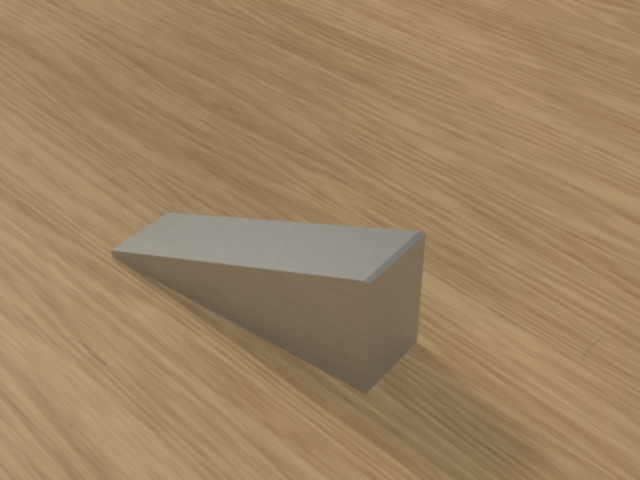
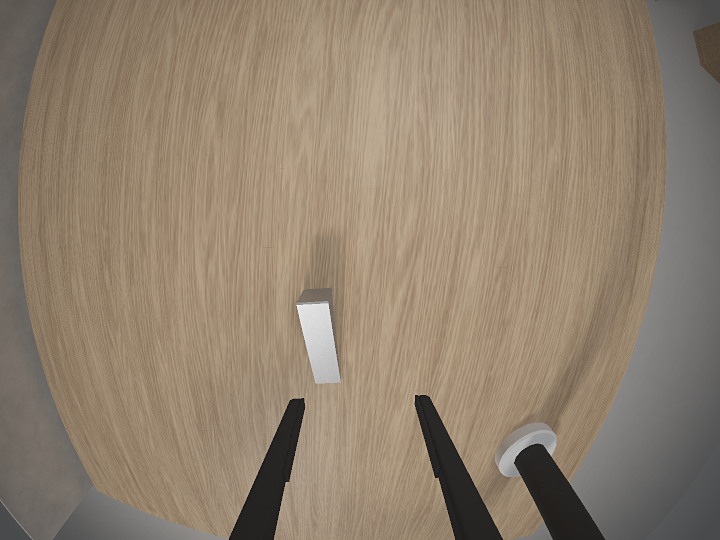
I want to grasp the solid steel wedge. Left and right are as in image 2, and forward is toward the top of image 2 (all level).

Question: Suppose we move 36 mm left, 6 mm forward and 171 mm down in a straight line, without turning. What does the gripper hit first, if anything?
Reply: Nothing
